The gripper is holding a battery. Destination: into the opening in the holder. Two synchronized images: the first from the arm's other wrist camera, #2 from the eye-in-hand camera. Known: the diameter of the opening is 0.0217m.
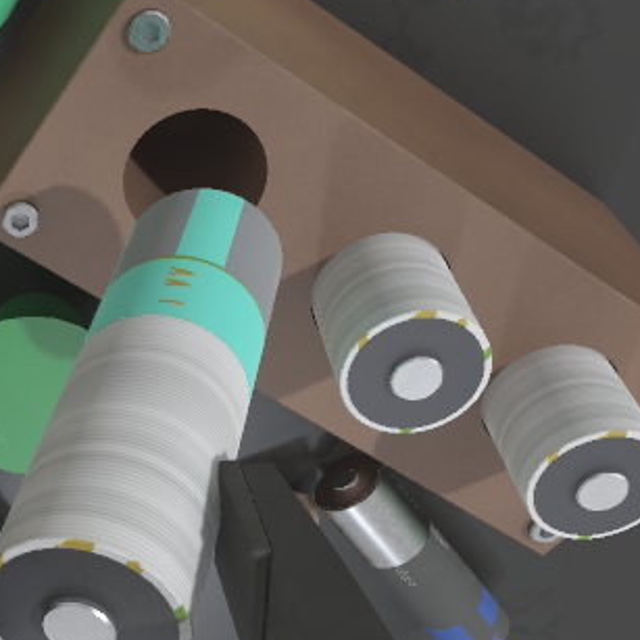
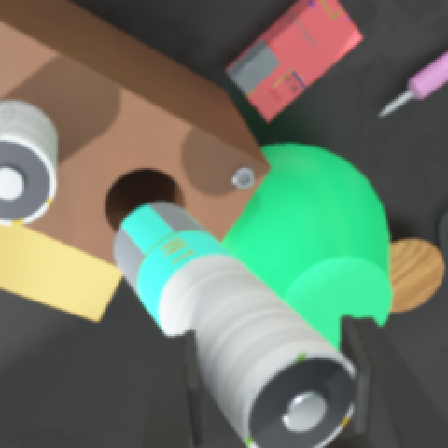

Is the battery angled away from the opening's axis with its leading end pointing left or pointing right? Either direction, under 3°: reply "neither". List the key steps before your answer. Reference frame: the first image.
Leading end at (203, 257)
50 mm back along its center line: (125, 489)
If it were straight, that would be at (247, 478)
The difference has a component of 122.4 px left
At about 9.63 px/mm, that's 122.4 / 9.63 = 12.7 mm
Its rear end leans asin(12.7 / 50) = 15° that way, so its leading end points right
So: right
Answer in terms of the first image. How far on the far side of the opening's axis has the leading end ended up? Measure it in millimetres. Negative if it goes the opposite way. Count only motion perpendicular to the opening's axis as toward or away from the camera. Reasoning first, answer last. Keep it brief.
The first image: leading end at (203, 257), opening at (194, 178)
The second image: leading end at (155, 244), opening at (145, 206)
Let g be the gap along the axis, d the offset away from the first image's camera, and s the offset to the right in the first image
s ≈ -0.9 mm
In the first image it looks 10.6 mm out along the axis: 0.41 g + 0.91 d + 0.01 s = 10.6
In the second image it looks 9.1 mm out along the axis: 0.42 g - 0.89 d + 0.14 s = 9.1
Solving: g = 23.9 mm, d = 0.9 mm
So: 0.9
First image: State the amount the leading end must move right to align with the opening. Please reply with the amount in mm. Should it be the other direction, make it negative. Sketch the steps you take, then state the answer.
Leading end at (203, 257), opening at (194, 178)
Gap along the axis ≈ 24.0 mm
Pushed straight in, it lands at (189, 186)
Its miss has a component of 6.4 px left
Scale that way ≈ 6.77 px/mm
Offset = 6.4 / 6.77 = 0.9 mm
So: 0.9
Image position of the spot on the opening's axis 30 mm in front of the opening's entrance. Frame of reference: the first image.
(213, 270)
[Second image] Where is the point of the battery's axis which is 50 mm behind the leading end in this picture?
(247, 347)
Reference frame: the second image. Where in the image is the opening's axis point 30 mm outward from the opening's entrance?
(155, 261)
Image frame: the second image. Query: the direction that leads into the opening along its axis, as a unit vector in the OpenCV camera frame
[-0.11, -0.57, 0.82]
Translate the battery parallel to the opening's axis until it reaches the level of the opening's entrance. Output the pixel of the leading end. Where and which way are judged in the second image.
(147, 202)
